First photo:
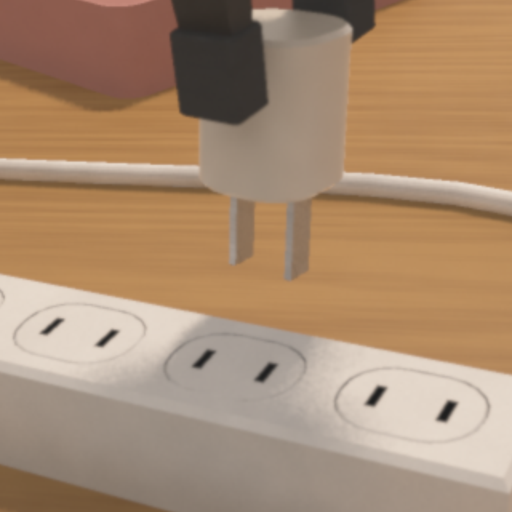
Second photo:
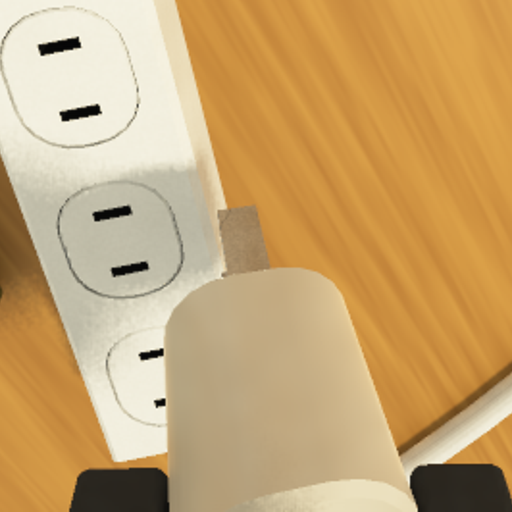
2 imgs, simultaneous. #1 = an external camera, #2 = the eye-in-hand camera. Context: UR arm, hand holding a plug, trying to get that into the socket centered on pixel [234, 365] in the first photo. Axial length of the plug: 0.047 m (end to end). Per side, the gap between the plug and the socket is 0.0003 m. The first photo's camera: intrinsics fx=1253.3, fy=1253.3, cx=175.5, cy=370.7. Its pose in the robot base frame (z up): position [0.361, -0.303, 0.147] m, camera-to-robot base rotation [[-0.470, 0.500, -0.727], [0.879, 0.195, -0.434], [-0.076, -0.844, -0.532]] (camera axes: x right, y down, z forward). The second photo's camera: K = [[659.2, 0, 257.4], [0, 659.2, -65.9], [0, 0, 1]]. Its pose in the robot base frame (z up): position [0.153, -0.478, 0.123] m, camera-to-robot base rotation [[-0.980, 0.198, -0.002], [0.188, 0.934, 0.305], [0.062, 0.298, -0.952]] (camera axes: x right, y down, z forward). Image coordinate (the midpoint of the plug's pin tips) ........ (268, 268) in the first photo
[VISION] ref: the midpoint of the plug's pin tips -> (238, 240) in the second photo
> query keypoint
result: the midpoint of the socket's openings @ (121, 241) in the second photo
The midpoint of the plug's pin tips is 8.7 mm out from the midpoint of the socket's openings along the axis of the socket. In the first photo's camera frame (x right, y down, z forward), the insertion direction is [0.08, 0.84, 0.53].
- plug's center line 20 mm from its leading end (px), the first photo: (271, 169)
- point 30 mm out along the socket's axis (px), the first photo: (225, 217)
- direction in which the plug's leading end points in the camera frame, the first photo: [0.01, 0.89, 0.47]
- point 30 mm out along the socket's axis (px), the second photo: (91, 403)
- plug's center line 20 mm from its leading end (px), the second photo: (258, 347)
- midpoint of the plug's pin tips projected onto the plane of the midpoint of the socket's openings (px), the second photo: (236, 205)
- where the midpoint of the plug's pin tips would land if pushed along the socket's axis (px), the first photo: (270, 307)

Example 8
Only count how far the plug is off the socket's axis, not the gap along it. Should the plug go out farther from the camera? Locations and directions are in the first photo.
No

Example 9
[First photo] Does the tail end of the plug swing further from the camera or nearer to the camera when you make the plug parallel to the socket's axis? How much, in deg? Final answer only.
5° nearer

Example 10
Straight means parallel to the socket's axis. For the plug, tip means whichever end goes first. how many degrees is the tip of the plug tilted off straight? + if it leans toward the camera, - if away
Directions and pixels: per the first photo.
+5°

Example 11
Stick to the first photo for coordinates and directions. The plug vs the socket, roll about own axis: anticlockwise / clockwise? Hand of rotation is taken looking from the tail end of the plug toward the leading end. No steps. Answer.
clockwise

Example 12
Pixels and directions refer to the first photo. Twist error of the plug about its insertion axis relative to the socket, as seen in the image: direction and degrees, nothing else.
clockwise 9°

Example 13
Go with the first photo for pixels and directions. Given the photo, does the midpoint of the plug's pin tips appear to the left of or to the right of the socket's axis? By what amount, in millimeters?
7 mm right

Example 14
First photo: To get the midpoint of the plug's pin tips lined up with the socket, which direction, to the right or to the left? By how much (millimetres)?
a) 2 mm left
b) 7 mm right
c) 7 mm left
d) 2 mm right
c

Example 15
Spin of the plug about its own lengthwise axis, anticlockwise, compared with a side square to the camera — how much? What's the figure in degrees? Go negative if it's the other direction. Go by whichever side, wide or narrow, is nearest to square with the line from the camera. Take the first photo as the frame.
-33

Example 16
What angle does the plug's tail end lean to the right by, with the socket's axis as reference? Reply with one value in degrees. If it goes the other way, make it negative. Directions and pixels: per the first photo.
4

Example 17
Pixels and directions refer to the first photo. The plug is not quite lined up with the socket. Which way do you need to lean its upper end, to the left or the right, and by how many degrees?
To the left, 4°

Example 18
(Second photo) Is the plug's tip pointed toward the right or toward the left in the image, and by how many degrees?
Toward the left, 6°

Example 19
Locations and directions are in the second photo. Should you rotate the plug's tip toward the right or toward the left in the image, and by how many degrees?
Toward the right, 6°

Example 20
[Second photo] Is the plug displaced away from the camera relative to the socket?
No

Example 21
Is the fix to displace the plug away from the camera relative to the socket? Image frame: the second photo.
Yes
